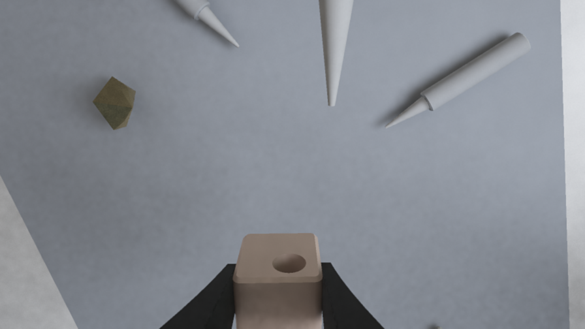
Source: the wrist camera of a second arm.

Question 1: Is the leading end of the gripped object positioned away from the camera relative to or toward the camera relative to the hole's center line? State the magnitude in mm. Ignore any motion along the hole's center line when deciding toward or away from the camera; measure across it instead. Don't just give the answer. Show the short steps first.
Tip at [331, 105], hole at [289, 262]
Gap along the axis ≈ 60.3 mm
Pushed straight in, it lands at [327, 275]
Its miss has a component of 12.6 px toward the camera
Scale that way ≈ 1.63 px/mm
Offset = 12.6 / 1.63 = 7.7 mm
So: Toward, 7.7 mm
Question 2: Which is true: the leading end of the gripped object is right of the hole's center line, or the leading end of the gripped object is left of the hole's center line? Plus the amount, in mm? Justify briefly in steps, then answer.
Tip at [331, 105], hole at [289, 262]
Gap along the axis ≈ 60.3 mm
Pushed straight in, it lands at [327, 275]
Its miss has a component of 38.0 px right
Scale that way ≈ 2.74 px/mm
Offset = 38.0 / 2.74 = 13.9 mm
So: Right, 13.9 mm
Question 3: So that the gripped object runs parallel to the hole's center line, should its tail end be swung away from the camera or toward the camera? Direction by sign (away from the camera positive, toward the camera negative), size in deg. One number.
9
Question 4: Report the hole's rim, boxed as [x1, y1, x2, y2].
[272, 253, 306, 272]
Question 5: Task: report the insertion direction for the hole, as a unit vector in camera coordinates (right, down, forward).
[0.00, 0.95, 0.31]
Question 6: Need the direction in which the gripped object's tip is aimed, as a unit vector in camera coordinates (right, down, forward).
[0.00, 0.89, 0.45]
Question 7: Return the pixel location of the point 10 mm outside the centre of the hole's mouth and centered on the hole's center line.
[288, 239]
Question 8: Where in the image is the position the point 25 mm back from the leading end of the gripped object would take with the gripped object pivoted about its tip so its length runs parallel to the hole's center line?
[333, 15]
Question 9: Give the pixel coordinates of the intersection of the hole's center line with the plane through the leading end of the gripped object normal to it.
[287, 101]
